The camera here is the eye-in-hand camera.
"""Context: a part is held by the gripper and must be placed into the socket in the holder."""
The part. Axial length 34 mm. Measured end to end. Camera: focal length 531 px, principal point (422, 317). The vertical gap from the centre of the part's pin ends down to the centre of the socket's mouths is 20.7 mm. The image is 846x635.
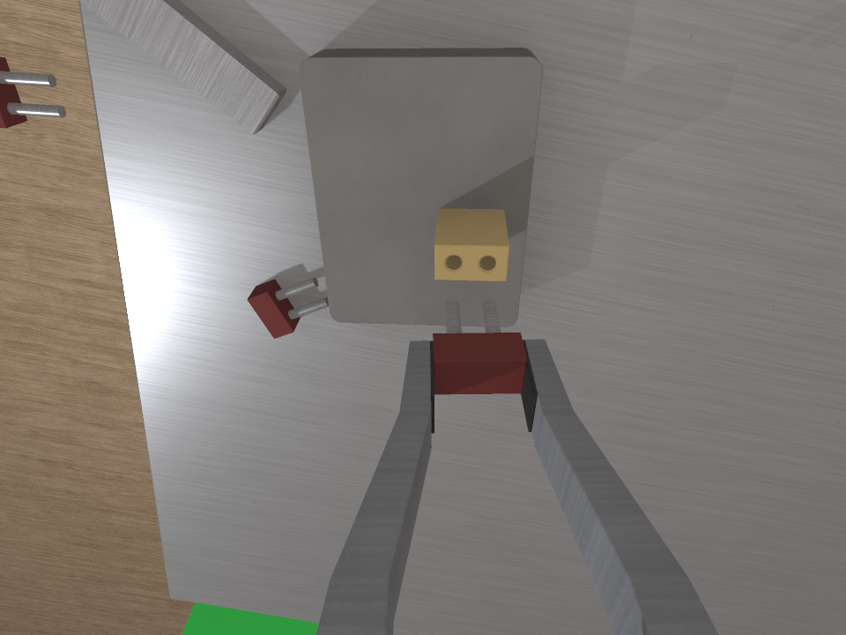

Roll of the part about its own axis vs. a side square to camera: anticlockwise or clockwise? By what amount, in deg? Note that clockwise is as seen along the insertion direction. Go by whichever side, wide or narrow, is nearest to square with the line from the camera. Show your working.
Across its tip, its midline runs from (445, 306) to (495, 305)
Square to the camera, that would run from (445, 309) to (495, 302)
So it's rolled about 8° clockwise
So: clockwise, 8°
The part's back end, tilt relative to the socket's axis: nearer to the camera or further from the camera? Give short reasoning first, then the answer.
Tip at (470, 305)
30 mm back along its center line: (478, 369)
If it were straight, that would be at (470, 363)
The difference has a component of 6.7 px further from the camera
At about 2.83 px/mm, that's 6.7 / 2.83 = 2.4 mm
Its back end leans asin(2.4 / 30) = 5° that way, so its tip points nearer to the camera
So: further
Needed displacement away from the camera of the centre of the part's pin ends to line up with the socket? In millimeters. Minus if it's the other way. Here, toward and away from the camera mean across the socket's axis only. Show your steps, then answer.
Tip at (470, 305), socket at (471, 263)
Gap along the axis ≈ 20.7 mm
Pushed straight in, it lands at (470, 275)
Its miss has a component of 11.5 px further from the camera
Scale that way ≈ 2.5 px/mm
Offset = 11.5 / 2.5 = 4.6 mm
So: -4.6
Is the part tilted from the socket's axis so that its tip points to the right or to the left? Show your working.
Tip at (470, 305)
30 mm back along its center line: (478, 369)
If it were straight, that would be at (470, 363)
The difference has a component of 7.1 px to the right
At about 3.6 px/mm, that's 7.1 / 3.6 = 2.0 mm
Its back end leans asin(2.0 / 30) = 4° that way, so its tip points to the left
So: left
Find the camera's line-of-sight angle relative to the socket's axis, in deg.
27°
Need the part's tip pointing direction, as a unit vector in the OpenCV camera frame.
[0.00, -0.61, 0.79]
